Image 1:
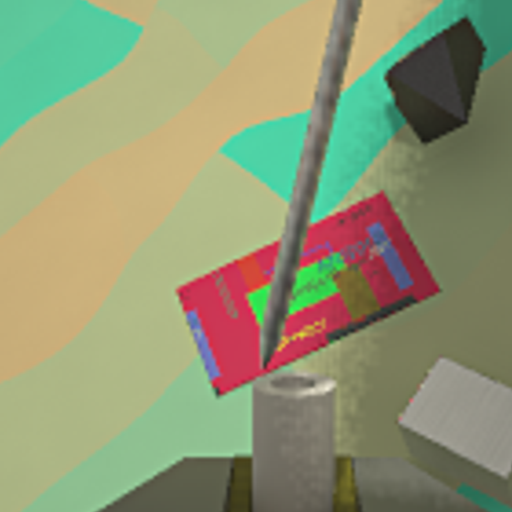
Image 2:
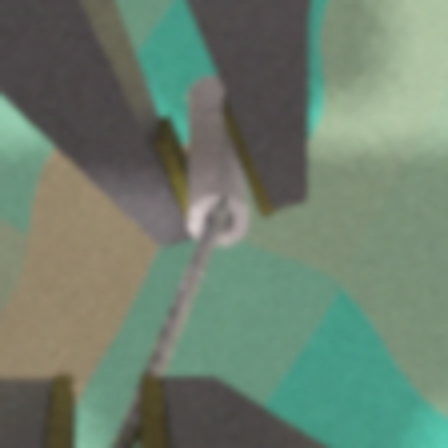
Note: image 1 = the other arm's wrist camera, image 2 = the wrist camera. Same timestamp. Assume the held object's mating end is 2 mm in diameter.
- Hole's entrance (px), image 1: (293, 383)
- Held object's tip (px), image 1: (263, 369)
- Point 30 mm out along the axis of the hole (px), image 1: (296, 54)
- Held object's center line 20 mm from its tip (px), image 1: (314, 150)
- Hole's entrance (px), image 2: (218, 221)
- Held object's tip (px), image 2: (226, 195)
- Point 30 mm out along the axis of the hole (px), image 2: (226, 367)
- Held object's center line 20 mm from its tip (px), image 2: (190, 282)
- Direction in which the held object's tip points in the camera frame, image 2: [0.27, -0.46, 0.85]
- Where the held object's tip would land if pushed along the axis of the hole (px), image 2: (225, 184)
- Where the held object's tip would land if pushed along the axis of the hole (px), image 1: (263, 399)

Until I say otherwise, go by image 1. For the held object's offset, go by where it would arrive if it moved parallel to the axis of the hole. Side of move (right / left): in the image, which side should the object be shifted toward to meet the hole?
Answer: Right

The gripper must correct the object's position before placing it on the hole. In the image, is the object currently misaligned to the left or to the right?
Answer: To the left

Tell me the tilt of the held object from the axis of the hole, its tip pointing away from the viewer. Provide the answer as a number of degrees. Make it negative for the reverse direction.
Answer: 5

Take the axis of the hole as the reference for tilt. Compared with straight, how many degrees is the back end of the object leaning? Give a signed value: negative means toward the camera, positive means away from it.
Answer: -5°

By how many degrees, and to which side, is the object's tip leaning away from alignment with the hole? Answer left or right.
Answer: 12 degrees, left

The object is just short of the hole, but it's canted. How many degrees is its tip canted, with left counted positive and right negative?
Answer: +12°

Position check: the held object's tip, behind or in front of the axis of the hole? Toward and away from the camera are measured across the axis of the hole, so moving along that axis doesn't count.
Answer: In front

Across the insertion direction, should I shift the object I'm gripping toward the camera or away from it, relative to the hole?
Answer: I should shift it away from the camera.

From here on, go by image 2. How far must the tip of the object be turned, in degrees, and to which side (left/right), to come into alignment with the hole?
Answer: 13 degrees, left

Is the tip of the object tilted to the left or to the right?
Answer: The tip is tilted to the right.

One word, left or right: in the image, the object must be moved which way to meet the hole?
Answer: left

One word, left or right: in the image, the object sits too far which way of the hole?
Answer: right
